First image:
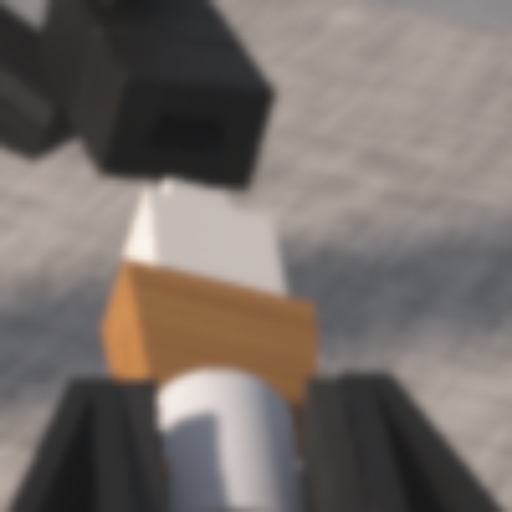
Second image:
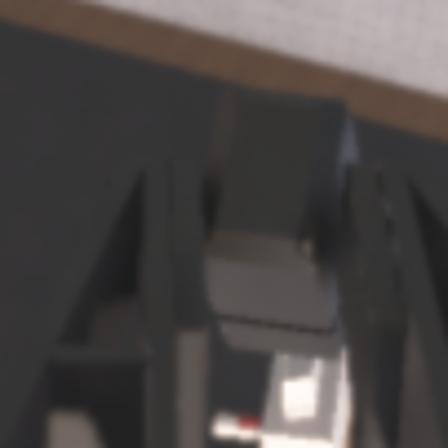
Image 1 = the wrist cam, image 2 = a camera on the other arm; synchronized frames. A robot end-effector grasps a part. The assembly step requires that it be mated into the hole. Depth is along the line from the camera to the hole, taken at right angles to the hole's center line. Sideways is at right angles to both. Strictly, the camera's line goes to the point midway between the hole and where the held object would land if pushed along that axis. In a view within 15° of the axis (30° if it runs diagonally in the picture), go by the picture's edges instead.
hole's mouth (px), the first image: (187,134)
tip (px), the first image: (192,199)
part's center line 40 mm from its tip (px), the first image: (229,475)
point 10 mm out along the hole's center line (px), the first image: (223,191)
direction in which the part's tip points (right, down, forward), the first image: [0.02, -0.50, 0.87]
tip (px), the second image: (301,353)
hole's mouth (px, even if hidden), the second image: (298,277)
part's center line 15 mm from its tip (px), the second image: (307,435)
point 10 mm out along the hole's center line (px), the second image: (308,315)
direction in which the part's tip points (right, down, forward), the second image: [-0.12, -0.52, -0.85]
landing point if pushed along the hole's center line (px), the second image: (289,311)
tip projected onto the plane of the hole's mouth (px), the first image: (152,132)
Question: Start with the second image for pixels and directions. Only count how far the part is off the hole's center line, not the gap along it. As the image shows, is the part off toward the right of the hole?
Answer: No
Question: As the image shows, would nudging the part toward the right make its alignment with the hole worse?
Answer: No
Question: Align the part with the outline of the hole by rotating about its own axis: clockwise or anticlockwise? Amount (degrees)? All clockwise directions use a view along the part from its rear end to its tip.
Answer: anticlockwise, 3°
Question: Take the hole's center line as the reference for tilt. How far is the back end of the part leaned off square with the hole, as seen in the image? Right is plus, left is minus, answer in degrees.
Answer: -6°
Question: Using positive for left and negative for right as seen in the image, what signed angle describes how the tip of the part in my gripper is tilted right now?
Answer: -6°
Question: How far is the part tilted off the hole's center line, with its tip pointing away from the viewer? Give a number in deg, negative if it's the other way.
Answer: 11
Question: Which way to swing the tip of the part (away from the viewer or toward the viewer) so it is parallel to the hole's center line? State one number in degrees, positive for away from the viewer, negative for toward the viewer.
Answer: -11
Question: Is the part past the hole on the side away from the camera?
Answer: No
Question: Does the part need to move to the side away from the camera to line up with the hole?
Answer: Yes
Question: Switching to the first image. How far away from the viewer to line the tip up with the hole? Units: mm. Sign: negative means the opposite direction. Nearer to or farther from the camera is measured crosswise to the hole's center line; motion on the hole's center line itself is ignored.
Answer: 1.7
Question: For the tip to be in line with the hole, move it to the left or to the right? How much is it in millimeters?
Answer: right, 2.2 mm
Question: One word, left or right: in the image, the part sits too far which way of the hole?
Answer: left
